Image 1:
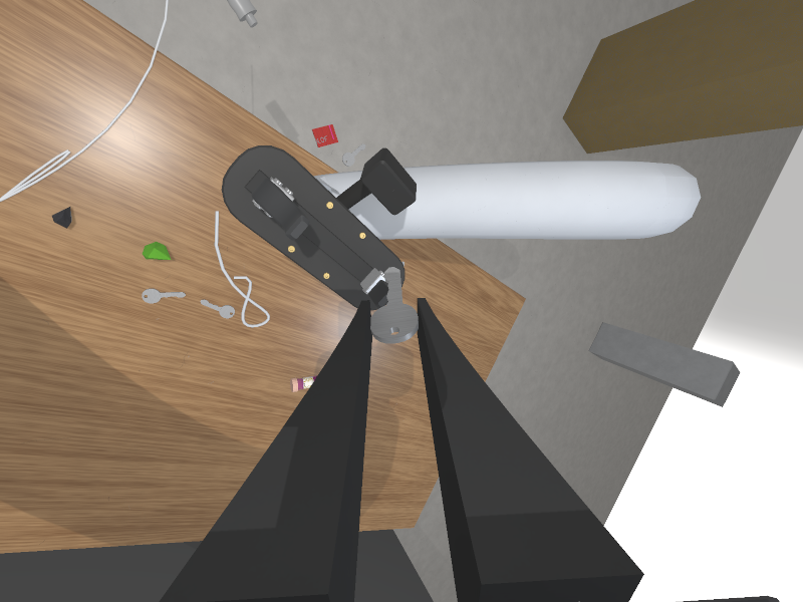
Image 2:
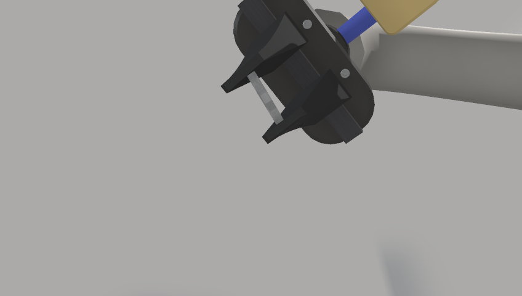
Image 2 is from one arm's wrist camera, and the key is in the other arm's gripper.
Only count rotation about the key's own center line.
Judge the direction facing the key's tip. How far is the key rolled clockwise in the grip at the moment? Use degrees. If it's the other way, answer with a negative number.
8
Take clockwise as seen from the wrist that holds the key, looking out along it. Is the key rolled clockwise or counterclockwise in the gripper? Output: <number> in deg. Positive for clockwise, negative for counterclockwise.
-8
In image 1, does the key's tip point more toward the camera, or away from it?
Away
